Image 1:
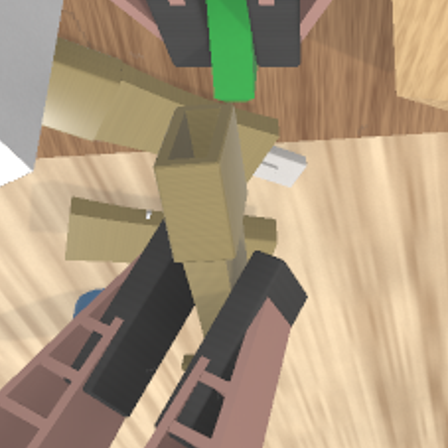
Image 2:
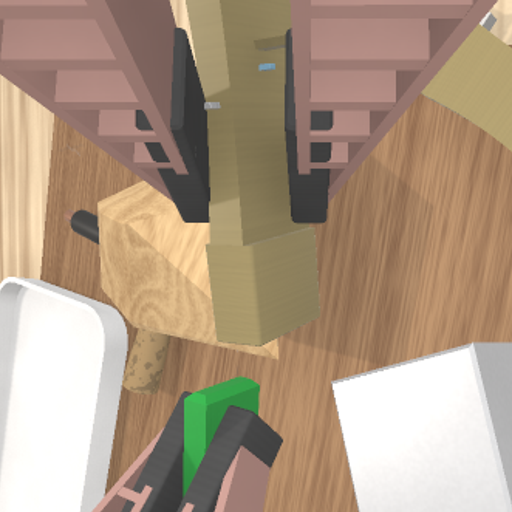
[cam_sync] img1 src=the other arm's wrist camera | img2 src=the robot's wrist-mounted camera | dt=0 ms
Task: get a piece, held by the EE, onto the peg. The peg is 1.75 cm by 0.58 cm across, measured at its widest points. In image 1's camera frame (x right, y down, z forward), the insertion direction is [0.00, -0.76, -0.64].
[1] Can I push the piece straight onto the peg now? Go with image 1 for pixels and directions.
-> No. Swing the piece's back end 4° left and 7° to the far side, pivoting on its leading end. Shift the piece 8 mm right and 5 mm to the near side. Then guide it straight on.
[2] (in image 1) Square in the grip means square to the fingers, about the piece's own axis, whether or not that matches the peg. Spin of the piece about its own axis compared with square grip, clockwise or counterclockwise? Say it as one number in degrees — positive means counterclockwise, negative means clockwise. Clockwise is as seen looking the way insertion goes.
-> -31
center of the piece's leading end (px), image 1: [195, 132]
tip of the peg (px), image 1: [238, 77]
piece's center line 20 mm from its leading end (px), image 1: [214, 231]
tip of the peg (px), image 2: [223, 385]
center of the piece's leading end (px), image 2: [271, 328]
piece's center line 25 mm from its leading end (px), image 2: [259, 201]
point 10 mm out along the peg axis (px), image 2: [225, 338]
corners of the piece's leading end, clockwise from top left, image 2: [215, 342], [279, 313], [321, 316], [260, 347]
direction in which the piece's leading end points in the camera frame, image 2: [0.07, 0.94, 0.33]
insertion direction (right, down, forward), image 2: [-0.06, 0.95, 0.29]
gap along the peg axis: 13 mm
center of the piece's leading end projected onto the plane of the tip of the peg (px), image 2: [268, 389]
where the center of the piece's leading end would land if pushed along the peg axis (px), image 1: [188, 63]
